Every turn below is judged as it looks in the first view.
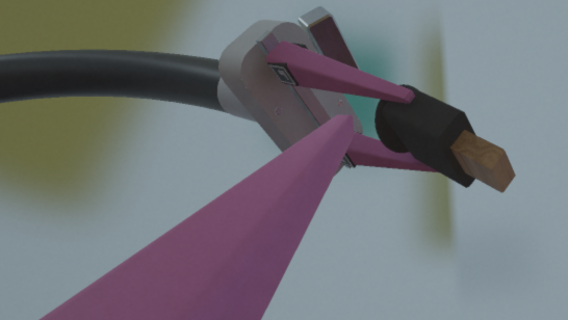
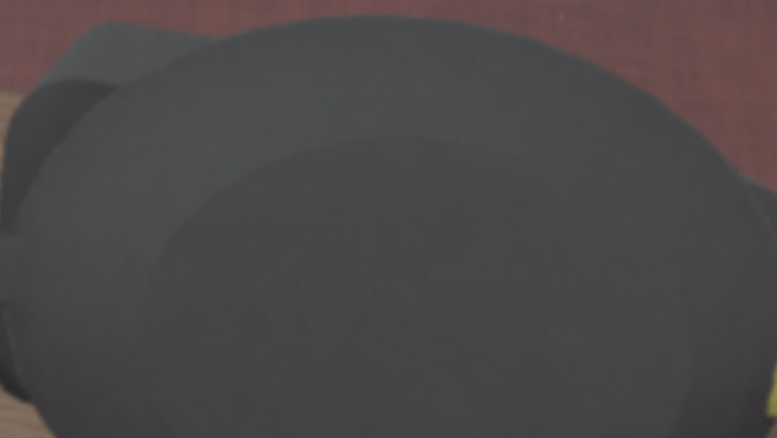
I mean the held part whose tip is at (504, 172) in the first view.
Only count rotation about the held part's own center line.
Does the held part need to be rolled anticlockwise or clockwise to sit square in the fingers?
Clockwise
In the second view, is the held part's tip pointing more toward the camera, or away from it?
Away
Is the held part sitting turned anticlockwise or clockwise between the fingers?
Anticlockwise
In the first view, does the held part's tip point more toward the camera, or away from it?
Toward
